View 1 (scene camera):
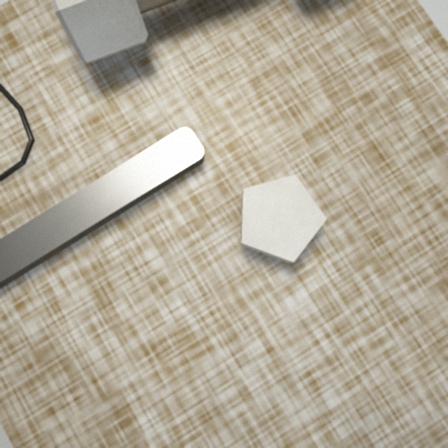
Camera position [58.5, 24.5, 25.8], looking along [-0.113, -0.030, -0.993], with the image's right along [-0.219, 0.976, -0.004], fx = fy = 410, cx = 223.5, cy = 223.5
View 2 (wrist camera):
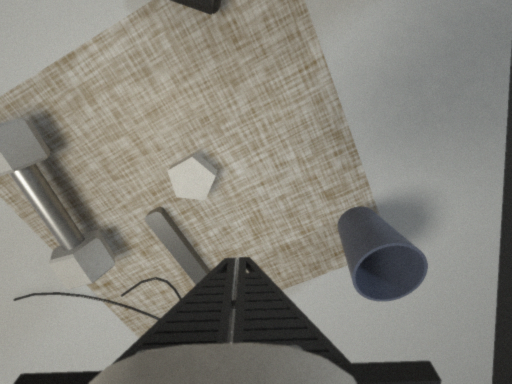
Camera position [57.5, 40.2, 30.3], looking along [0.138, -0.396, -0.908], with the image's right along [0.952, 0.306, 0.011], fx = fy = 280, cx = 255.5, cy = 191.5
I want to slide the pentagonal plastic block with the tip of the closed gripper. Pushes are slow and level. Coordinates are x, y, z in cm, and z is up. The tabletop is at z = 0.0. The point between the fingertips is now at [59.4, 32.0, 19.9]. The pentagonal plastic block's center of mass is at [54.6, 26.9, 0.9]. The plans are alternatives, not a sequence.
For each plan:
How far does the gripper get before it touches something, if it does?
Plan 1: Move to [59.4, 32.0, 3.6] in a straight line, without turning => All the way
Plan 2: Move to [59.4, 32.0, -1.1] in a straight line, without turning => About 20.0 cm
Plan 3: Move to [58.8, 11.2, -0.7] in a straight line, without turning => About 26.5 cm
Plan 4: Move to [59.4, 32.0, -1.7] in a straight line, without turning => About 20.0 cm
